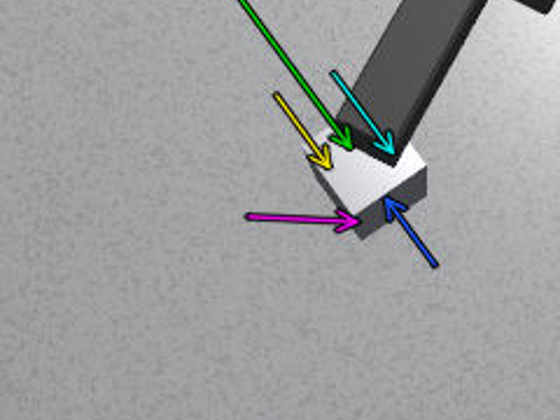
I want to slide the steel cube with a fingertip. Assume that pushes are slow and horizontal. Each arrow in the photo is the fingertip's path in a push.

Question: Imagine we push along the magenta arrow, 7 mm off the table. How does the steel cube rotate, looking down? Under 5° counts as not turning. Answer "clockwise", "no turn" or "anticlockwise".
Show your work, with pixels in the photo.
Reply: The push goes from (248, 216) to (356, 221).
In the photo, it goes mostly right.
The center of mass is at (367, 172). Projected to the push's height, it's at (368, 177).
The push's line passes below the center of mass.
Pushing right, below the center of mass, turns it counterclockwise.
Answer: anticlockwise
